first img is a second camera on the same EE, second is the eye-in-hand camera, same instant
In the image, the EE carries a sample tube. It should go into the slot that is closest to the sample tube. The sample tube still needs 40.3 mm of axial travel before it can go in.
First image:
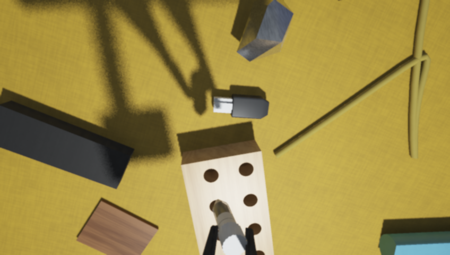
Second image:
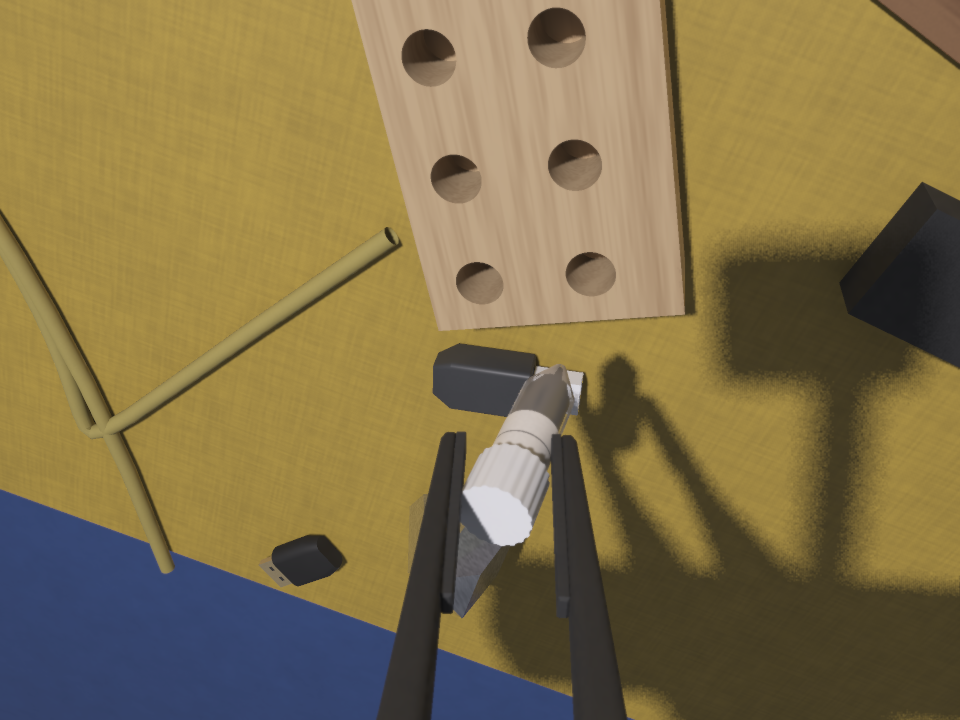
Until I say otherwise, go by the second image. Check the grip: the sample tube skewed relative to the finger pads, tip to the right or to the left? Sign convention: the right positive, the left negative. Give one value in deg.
16
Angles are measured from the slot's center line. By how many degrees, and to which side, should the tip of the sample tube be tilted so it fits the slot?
8° to the left
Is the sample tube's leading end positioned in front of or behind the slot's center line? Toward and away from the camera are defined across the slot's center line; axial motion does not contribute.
behind
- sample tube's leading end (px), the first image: (217, 200)
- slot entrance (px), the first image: (211, 175)
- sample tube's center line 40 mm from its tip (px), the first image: (232, 238)
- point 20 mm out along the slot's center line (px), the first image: (212, 187)
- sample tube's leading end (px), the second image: (560, 369)
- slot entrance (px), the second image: (590, 274)
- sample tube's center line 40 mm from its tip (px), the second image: (503, 494)
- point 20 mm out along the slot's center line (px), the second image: (582, 316)
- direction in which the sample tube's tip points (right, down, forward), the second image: [0.32, -0.55, 0.77]
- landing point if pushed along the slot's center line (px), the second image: (579, 276)
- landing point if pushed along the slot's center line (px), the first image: (214, 174)
